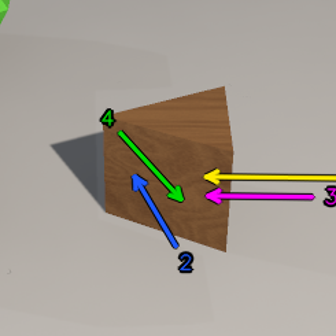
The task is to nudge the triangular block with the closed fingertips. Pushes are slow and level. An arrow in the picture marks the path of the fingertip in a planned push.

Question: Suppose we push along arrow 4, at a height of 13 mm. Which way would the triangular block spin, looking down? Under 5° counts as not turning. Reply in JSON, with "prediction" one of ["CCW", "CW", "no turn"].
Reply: {"prediction": "CCW"}
